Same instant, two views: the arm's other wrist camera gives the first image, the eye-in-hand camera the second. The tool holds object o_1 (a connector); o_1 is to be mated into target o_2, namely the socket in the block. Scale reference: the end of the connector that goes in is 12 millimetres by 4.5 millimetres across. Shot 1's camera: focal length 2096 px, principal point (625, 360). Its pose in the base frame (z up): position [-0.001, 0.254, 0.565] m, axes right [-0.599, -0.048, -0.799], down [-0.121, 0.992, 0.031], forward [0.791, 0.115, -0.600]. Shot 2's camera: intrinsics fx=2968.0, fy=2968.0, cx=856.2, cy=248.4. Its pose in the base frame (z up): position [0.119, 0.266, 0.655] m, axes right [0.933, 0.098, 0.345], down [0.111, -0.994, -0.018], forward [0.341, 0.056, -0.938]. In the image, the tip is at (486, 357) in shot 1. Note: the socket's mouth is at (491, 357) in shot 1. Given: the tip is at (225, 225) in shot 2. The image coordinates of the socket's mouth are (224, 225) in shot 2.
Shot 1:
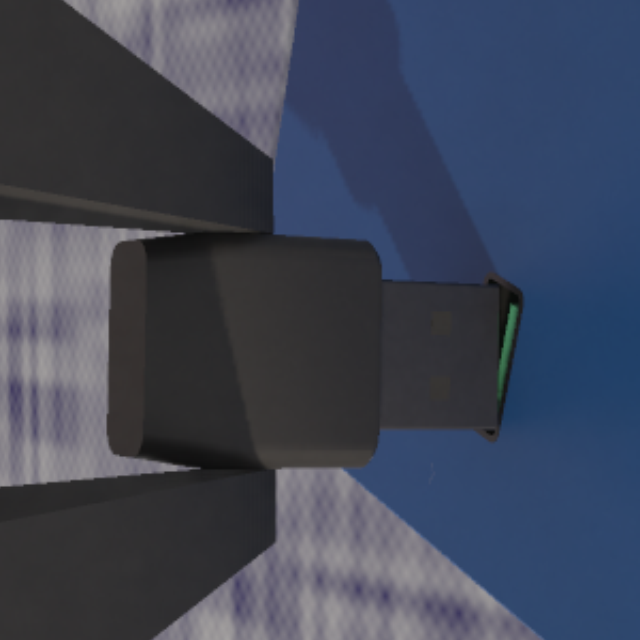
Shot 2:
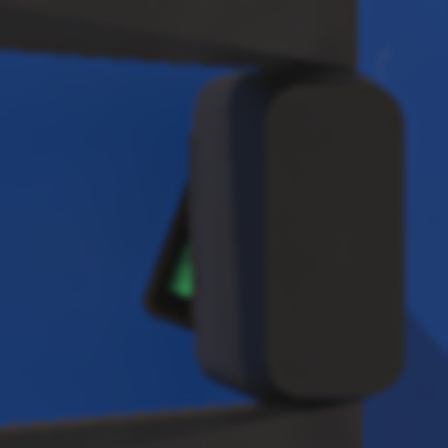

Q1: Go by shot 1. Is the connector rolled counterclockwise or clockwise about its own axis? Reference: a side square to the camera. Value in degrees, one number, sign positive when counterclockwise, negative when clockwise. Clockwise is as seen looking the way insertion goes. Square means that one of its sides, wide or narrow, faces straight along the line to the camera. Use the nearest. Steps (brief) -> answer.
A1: Across its tip, its midline runs from (485, 429) to (487, 285)
Square to the camera, that would run from (484, 429) to (488, 285)
So it's rolled about 1° counterclockwise
Answer: 1
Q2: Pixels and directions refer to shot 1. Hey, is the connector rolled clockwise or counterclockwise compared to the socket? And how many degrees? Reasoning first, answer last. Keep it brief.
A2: Across its tip, its midline runs from (485, 429) to (487, 285)
Matched to the socket, that would run from (471, 423) to (501, 290)
So it's rolled about 21° counterclockwise
Answer: 21° counterclockwise
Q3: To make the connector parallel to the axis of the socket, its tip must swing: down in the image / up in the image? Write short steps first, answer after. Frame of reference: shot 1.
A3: Tip at (486, 357)
30 mm back along its center line: (145, 348)
If it were straight, that would be at (151, 369)
The difference has a component of 21.2 px up in the image
At about 13.27 px/mm, that's 21.2 / 13.27 = 1.6 mm
Its tail end leans asin(1.6 / 30) = 3° that way, so its tip points down in the image
Answer: Up
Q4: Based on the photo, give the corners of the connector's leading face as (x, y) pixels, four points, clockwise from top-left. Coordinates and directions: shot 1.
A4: (474, 286), (501, 285), (499, 429), (471, 428)
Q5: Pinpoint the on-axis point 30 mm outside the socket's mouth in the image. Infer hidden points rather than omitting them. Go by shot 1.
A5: (158, 369)
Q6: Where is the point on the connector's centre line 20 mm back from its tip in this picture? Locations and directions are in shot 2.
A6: (291, 234)
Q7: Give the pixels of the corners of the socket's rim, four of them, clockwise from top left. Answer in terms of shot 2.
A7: (221, 116), (298, 145), (226, 334), (148, 306)
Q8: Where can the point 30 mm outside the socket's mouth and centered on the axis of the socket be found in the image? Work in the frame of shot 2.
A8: (307, 210)
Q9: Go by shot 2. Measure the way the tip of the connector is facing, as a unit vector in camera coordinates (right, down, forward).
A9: [-0.38, -0.03, 0.92]
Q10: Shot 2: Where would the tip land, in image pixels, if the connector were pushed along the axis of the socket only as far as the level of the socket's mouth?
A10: (224, 225)
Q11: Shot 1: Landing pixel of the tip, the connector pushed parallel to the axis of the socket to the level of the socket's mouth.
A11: (491, 357)
